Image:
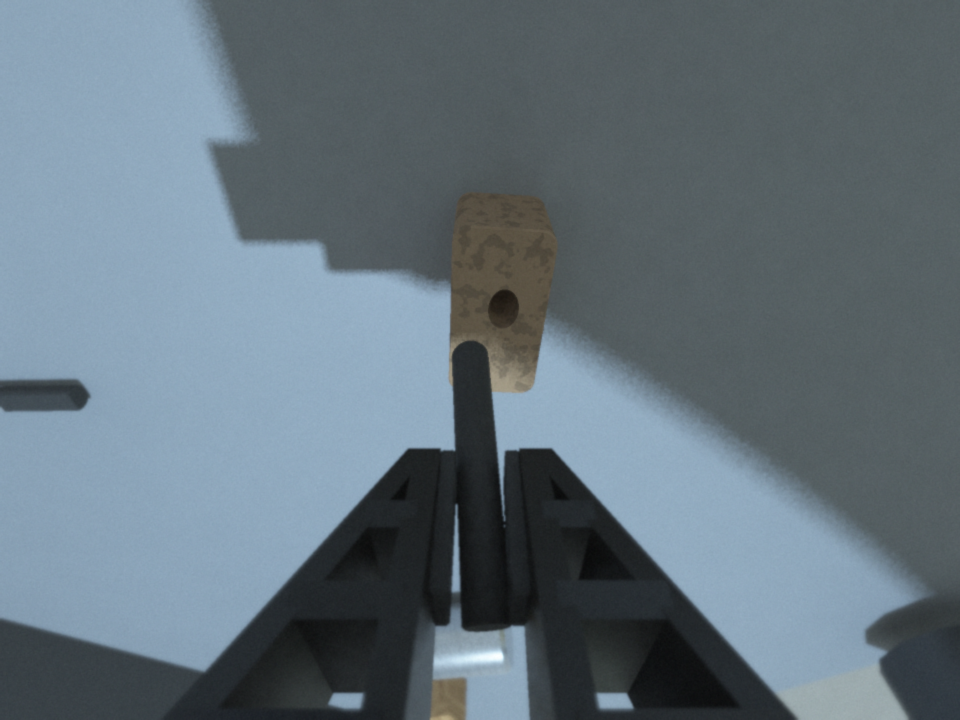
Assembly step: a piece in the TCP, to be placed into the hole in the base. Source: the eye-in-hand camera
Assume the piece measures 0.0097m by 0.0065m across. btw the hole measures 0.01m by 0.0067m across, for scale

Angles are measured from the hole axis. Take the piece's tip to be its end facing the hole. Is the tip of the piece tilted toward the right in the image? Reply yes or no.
no
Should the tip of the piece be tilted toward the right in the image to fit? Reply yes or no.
yes
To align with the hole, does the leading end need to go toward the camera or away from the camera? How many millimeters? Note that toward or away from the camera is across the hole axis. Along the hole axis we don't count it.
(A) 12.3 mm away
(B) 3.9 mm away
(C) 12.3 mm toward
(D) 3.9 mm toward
B
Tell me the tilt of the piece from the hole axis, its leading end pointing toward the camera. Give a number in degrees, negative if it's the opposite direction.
+17.8
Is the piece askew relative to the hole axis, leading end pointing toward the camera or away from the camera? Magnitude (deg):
toward, 17.8°
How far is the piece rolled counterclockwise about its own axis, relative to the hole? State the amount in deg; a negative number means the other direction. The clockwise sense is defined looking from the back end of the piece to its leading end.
+3.5
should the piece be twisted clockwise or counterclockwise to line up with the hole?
clockwise
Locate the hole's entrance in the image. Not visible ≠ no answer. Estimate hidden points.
(503, 309)
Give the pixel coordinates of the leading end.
(470, 356)
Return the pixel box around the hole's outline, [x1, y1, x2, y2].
[488, 289, 518, 328]
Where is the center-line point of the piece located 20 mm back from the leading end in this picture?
(477, 464)
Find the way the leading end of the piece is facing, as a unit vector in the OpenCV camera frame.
[-0.06, -0.81, 0.58]
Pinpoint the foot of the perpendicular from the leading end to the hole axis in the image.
(508, 372)
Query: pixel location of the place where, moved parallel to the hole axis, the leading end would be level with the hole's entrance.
(471, 294)
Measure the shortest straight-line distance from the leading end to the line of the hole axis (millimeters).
7.8 mm
